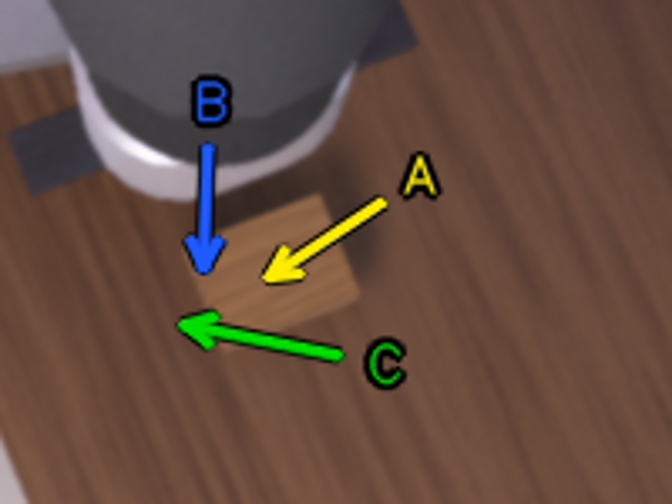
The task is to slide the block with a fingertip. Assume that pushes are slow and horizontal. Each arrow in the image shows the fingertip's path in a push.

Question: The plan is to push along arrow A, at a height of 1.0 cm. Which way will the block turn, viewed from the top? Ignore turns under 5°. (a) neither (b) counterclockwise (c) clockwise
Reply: a
